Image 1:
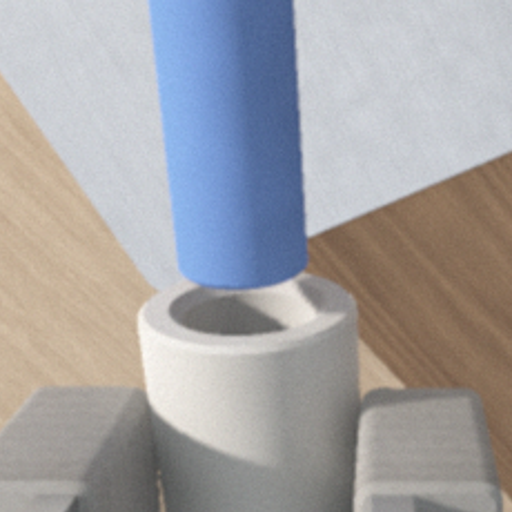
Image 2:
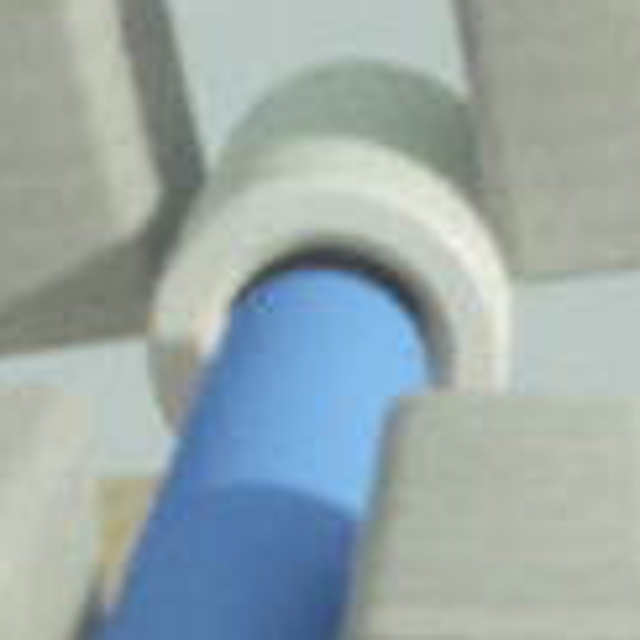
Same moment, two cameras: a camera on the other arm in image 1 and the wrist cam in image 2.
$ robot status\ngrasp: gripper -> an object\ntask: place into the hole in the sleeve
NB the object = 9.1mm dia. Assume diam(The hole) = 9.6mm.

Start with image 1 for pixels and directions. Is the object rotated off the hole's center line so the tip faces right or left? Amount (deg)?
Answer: 0°
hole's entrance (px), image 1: [247, 305]
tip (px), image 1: [244, 269]
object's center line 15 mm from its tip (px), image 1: [225, 45]
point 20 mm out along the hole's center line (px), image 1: [221, 8]
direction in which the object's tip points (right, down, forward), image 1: [0.00, 0.85, 0.53]
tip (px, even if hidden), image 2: [320, 373]
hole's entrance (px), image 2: [325, 357]
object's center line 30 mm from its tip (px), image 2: [246, 638]
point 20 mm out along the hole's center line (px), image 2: [285, 512]
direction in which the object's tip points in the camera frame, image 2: [0.00, -0.41, 0.91]
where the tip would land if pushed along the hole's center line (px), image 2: [325, 354]
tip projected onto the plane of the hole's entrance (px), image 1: [247, 305]
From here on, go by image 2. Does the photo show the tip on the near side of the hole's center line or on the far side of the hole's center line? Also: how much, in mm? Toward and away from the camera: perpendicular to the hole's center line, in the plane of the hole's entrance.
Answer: 0 mm
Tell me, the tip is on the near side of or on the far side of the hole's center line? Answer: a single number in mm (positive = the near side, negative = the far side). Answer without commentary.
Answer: 0
